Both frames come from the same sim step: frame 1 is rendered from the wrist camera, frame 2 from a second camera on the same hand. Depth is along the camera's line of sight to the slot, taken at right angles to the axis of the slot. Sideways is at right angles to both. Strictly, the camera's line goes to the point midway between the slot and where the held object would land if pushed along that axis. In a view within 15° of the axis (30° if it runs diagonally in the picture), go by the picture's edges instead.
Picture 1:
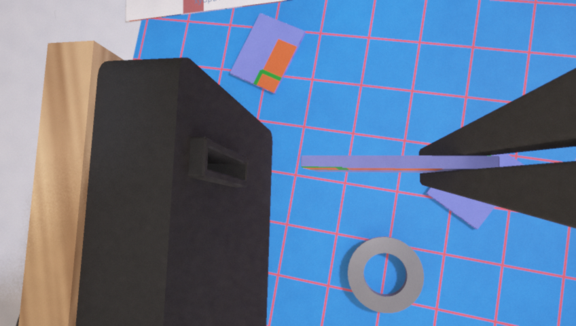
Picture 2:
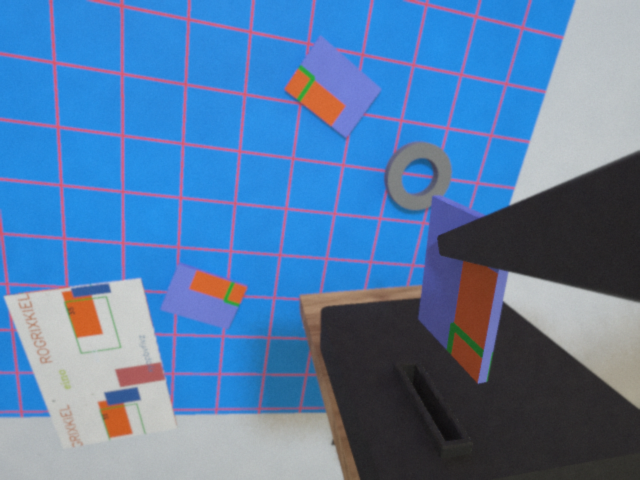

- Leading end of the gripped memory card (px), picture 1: (310, 164)
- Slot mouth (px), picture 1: (230, 165)
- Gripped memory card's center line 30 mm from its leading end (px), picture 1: (468, 165)
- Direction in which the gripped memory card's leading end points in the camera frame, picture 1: [-0.98, -0.01, 0.19]
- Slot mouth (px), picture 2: (428, 397)
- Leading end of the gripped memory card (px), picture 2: (448, 347)
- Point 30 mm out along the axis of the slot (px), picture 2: (442, 291)
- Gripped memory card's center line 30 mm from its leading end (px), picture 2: (467, 219)
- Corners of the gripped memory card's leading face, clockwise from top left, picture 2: (418, 319), (425, 318), (486, 382), (477, 384)
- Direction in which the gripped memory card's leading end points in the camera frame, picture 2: [-0.01, 0.94, 0.35]
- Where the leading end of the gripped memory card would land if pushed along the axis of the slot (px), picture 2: (438, 412)
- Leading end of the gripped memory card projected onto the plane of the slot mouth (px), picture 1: (222, 164)

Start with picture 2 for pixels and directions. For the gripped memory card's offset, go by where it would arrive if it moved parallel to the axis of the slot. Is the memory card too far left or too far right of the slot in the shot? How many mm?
Right, 2.9 mm

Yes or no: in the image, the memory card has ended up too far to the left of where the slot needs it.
No

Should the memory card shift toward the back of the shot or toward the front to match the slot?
Toward the back

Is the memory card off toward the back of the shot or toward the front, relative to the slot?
Toward the front

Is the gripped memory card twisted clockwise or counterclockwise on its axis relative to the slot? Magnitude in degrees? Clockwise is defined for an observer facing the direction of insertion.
Counterclockwise, 4.3 degrees

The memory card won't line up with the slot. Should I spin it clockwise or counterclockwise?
Spin it 4.3° clockwise.

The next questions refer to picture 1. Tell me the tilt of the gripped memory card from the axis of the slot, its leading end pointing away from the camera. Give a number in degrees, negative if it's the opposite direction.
0.0
